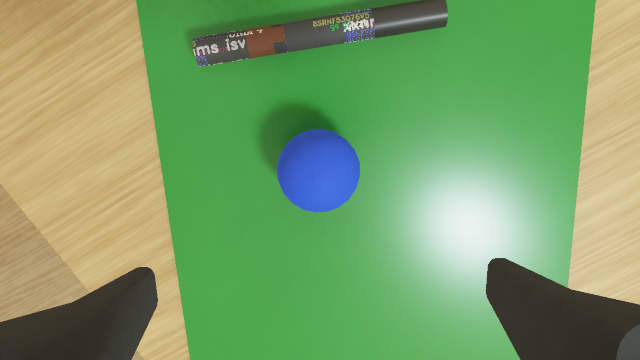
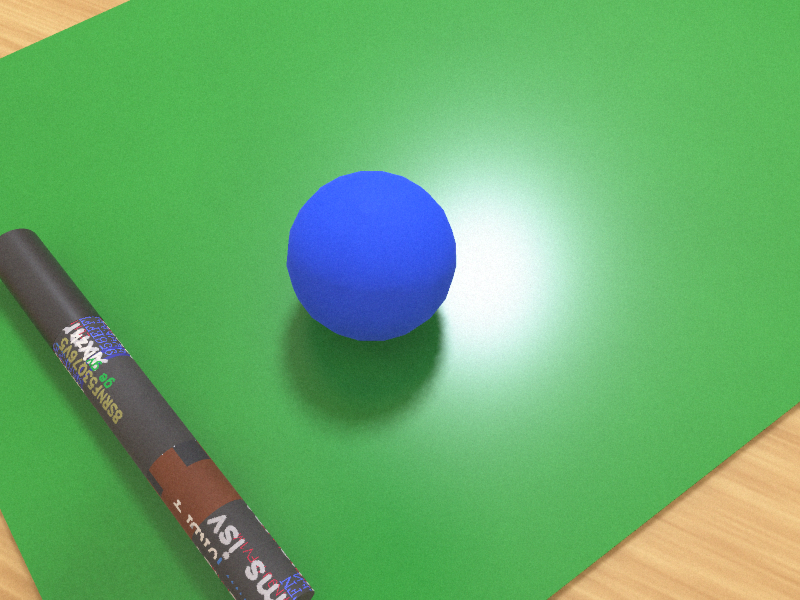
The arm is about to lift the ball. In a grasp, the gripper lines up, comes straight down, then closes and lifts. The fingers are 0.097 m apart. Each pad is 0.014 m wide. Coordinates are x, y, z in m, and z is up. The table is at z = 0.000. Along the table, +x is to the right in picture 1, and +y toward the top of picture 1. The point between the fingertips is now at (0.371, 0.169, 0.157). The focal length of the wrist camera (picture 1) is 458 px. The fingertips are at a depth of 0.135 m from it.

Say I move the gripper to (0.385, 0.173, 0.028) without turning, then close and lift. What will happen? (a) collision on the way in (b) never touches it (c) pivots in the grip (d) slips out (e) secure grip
e

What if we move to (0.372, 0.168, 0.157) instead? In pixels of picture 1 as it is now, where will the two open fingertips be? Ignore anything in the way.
(158, 291) and (488, 283)

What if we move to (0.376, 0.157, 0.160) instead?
(171, 329) and (501, 320)

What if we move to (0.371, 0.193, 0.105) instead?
(195, 168) and (444, 162)

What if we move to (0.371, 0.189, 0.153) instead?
(153, 221) and (489, 212)

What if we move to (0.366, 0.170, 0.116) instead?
(176, 233) and (432, 227)

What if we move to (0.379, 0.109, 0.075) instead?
(238, 316) and (432, 311)

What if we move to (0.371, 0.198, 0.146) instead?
(159, 182) and (483, 174)
